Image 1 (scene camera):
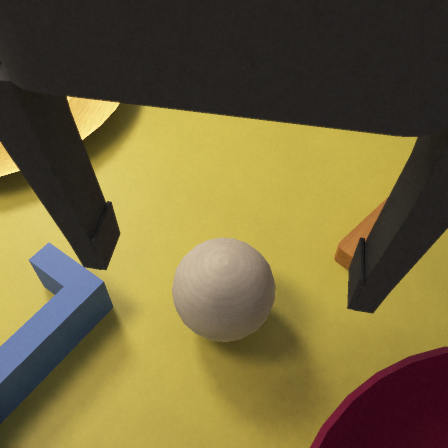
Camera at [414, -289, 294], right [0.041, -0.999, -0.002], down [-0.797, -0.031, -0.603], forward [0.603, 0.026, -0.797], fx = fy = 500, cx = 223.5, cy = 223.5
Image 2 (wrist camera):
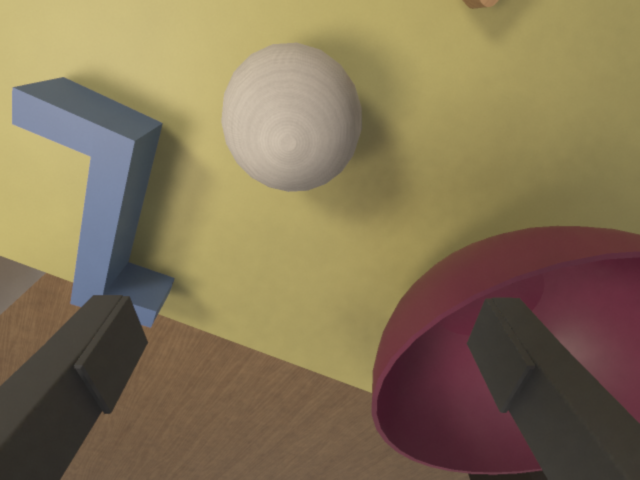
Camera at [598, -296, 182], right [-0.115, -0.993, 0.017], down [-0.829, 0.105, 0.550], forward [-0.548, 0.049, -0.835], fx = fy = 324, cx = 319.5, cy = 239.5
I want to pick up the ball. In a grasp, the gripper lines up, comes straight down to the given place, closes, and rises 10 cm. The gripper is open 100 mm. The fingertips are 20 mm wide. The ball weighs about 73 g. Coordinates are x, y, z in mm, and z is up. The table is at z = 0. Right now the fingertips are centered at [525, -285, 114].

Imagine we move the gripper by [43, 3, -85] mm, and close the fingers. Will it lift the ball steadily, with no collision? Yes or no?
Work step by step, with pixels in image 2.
Open fingertips: [179, 107] and [404, 112]
Their height above the table: 29 mm
Way in: clear.
The fingers overlap it by 32 mm from their tips.
Width at the pads: 61 mm
Once gripped, the pads press on it head-on.
Weight: about 73 g
Center of mass: [292, 122], 5 mm horizontally from the middle of where it's gripped
The pads can hold that.
Answer: Yes

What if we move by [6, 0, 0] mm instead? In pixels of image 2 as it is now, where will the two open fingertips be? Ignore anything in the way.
[132, 306] and [477, 308]

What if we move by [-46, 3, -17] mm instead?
[197, 365] and [435, 366]

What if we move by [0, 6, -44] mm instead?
[174, 240] and [416, 243]
